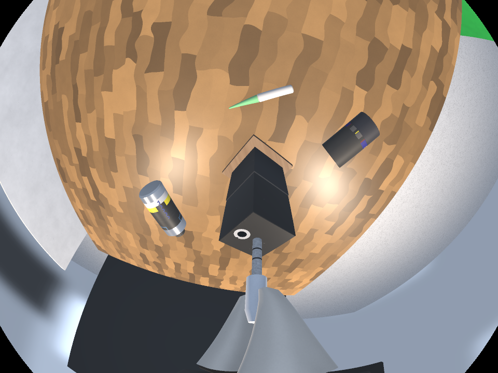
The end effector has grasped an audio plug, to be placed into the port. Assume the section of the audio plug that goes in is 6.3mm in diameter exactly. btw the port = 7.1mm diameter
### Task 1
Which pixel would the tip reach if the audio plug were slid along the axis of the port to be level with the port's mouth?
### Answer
[257, 232]

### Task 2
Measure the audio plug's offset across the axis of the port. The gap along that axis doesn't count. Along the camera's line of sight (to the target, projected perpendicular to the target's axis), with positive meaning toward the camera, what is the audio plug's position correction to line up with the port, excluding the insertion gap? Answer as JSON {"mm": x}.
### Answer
{"mm": -3.3}

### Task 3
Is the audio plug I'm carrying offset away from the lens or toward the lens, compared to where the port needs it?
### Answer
It's offset toward the lens.

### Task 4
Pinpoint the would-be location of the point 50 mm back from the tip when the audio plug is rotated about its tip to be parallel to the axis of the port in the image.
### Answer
[256, 309]

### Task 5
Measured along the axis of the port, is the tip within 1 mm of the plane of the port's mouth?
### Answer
No

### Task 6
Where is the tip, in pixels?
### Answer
[257, 239]

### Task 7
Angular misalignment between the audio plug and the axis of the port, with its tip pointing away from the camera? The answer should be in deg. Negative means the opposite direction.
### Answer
0

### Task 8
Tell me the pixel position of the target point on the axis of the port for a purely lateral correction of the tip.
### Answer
[241, 241]

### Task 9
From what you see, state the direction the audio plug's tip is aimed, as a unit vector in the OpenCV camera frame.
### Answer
[0.04, -0.60, 0.80]

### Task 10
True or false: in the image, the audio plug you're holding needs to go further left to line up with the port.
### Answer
True

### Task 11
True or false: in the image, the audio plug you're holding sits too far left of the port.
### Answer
False

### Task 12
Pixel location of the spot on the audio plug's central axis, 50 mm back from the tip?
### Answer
[256, 309]

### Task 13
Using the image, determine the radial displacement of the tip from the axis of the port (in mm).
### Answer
11.5 mm
